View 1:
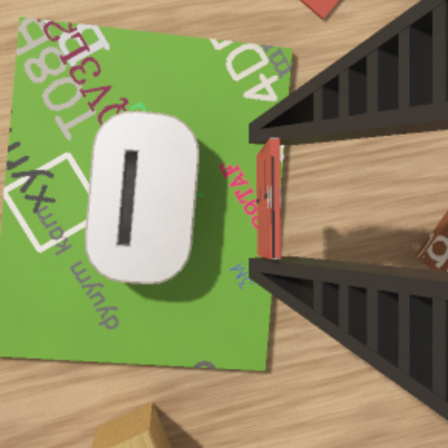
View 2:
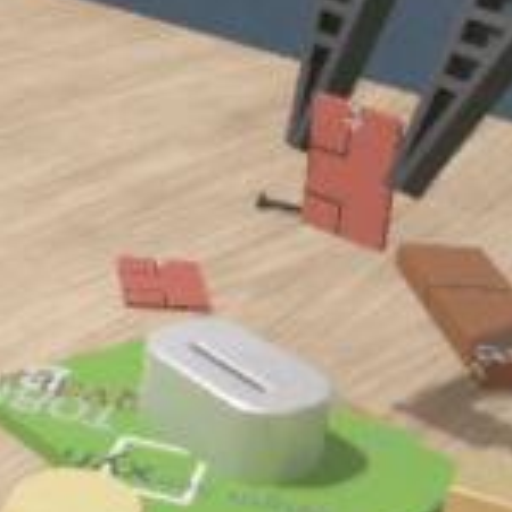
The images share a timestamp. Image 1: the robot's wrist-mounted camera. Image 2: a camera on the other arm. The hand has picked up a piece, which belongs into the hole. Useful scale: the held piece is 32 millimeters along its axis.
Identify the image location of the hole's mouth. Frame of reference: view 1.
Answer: (127, 197)
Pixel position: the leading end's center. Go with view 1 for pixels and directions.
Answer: (261, 204)
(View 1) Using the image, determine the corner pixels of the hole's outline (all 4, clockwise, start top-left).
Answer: (125, 150), (137, 151), (129, 245), (117, 244)
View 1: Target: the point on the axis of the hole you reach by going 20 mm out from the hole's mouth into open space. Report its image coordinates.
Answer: (122, 197)
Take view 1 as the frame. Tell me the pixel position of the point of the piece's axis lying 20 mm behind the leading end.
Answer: (269, 201)
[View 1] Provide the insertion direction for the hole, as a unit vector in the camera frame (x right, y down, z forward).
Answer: [-0.15, 0.00, 0.99]
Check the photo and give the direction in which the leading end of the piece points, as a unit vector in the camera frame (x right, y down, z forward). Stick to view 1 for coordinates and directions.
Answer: [-0.13, 0.04, 0.99]
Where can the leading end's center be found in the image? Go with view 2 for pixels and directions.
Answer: (341, 236)
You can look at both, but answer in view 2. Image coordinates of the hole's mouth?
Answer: (227, 366)
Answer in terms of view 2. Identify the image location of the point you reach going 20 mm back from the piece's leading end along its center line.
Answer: (352, 155)
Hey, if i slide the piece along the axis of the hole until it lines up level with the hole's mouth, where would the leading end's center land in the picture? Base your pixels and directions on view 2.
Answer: (323, 334)
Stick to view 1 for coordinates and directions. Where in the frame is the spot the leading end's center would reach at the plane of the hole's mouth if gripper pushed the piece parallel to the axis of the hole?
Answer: (250, 204)
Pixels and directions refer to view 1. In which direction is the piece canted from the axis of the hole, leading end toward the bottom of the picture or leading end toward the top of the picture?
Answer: Down
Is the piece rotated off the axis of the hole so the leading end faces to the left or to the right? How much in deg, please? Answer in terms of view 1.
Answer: 1 degree right
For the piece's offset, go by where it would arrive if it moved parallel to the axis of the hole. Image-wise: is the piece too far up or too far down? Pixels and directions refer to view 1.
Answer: Too far down
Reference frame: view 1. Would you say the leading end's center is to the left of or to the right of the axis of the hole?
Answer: Right
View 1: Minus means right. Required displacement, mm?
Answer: 33 mm
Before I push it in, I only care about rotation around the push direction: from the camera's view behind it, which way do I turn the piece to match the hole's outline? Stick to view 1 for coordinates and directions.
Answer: Clockwise
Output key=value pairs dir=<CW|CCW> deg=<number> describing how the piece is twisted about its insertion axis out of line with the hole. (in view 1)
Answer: dir=CCW deg=5
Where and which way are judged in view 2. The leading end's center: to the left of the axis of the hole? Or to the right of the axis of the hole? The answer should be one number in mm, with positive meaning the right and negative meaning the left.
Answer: 21
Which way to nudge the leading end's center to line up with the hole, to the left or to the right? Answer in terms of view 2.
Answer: Left
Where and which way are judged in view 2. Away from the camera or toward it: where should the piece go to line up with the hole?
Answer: Toward it
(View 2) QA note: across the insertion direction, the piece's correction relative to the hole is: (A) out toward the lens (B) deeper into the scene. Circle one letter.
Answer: A
